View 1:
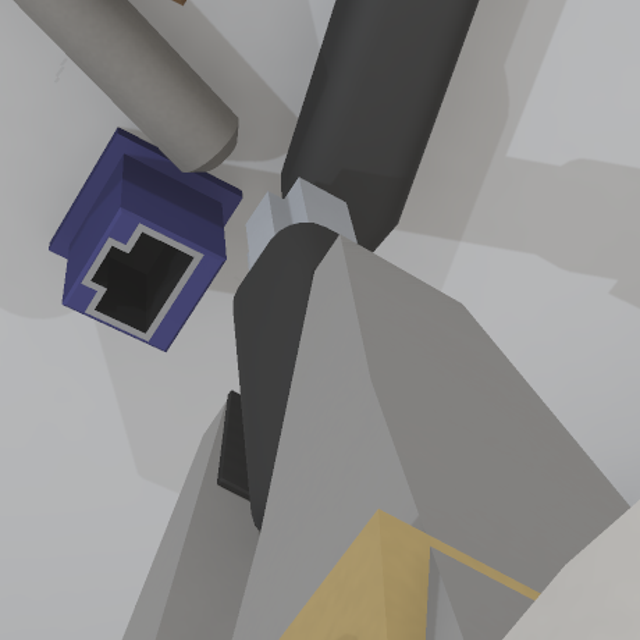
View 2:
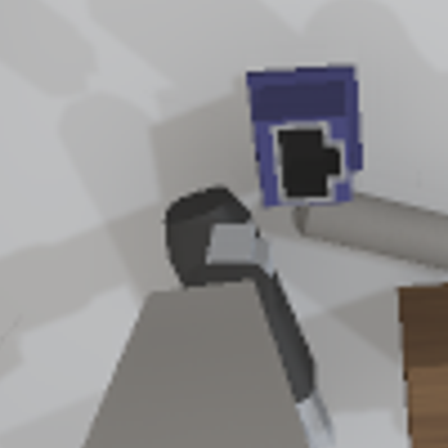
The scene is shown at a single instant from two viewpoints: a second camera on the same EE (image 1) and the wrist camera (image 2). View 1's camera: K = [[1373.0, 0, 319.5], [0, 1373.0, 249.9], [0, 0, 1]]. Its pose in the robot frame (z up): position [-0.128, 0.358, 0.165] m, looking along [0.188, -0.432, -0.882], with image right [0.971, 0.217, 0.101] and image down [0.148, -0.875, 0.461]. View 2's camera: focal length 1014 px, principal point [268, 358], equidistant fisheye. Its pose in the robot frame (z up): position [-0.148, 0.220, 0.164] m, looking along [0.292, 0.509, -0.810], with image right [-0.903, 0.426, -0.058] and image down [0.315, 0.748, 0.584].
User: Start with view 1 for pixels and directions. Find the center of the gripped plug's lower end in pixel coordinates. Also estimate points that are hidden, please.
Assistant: [296, 227]
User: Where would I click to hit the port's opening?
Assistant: [144, 283]
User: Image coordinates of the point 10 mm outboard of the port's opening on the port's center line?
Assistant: [142, 326]
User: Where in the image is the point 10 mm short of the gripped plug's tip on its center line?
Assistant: [303, 267]
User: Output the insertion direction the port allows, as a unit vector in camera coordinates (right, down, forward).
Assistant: [-0.10, -0.46, 0.88]
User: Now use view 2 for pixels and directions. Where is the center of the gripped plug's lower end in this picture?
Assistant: [238, 254]
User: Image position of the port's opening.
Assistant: [303, 163]
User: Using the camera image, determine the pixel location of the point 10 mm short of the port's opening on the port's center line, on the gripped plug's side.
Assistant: [301, 192]
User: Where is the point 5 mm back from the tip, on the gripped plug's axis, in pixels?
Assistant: [235, 269]
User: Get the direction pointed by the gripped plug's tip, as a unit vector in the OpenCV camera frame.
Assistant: [0.06, -0.58, 0.81]
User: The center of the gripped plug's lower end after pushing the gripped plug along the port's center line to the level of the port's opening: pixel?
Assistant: [238, 253]
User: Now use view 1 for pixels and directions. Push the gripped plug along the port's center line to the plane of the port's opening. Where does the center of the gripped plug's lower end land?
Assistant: [296, 226]
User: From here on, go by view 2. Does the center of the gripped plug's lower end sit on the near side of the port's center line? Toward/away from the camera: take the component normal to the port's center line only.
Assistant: No
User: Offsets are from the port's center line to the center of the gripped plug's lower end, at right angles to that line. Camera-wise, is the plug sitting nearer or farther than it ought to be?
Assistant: farther
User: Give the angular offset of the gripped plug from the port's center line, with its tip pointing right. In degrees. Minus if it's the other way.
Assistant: 0
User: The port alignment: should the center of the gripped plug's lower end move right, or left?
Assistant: Right
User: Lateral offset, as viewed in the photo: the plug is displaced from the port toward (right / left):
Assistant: Left
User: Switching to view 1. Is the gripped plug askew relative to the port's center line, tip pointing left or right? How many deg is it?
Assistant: 0°
